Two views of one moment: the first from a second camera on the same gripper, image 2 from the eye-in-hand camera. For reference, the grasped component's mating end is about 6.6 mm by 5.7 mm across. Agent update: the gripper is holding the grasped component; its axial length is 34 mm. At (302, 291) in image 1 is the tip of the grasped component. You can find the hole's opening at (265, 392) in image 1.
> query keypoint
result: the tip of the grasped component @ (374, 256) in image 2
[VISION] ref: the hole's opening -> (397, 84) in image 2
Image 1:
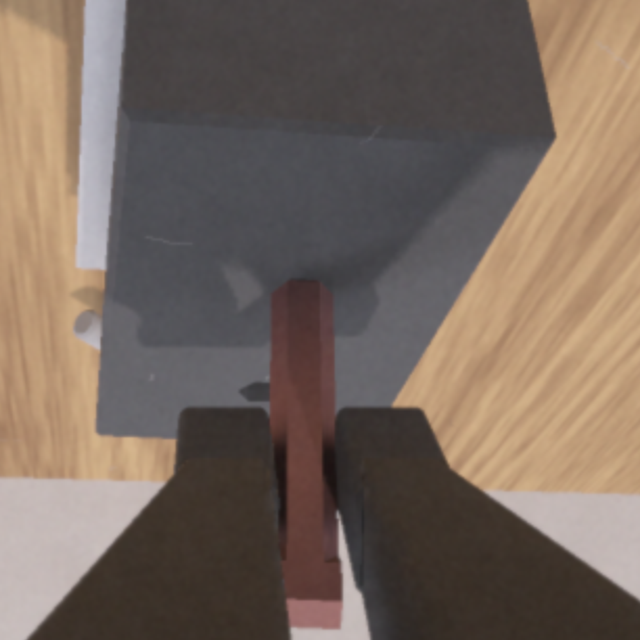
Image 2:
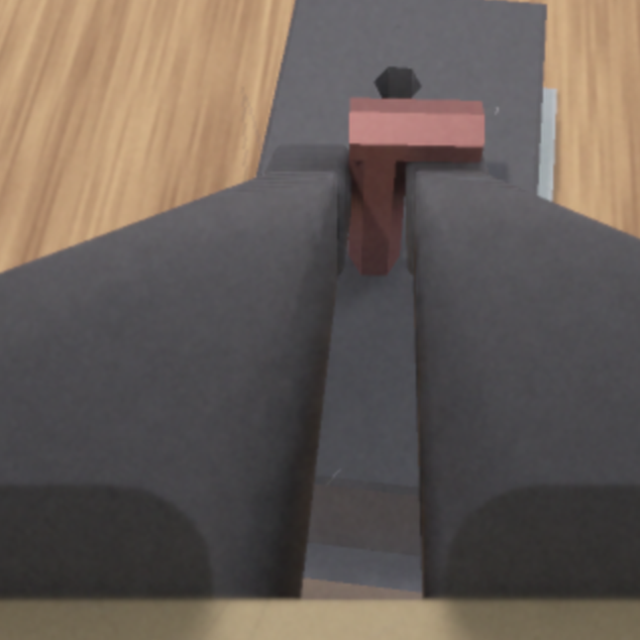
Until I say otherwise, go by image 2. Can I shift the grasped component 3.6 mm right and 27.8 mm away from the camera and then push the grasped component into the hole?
No. Tilt the grasped component's back end 2° left, pivoting on its leading end. Roll it 7° clockwise, as seen from its back end. Then make that move, and slide it straight in.
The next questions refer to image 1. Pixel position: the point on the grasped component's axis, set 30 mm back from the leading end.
(303, 579)
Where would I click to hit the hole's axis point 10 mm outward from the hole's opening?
(266, 469)
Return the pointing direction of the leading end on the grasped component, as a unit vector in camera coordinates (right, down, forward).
[0.04, -0.80, 0.60]
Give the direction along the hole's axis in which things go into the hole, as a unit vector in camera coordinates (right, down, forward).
[0.00, -0.81, 0.58]
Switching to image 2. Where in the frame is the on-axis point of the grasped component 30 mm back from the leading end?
(380, 134)
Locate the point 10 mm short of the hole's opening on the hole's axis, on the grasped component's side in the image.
(397, 41)
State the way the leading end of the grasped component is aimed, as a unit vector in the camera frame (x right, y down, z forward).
[-0.04, 0.57, 0.82]
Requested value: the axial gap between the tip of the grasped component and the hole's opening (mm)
0.3 mm
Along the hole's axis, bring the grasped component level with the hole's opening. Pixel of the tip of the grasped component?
(374, 257)
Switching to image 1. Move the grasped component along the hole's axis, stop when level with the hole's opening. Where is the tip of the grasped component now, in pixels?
(302, 288)
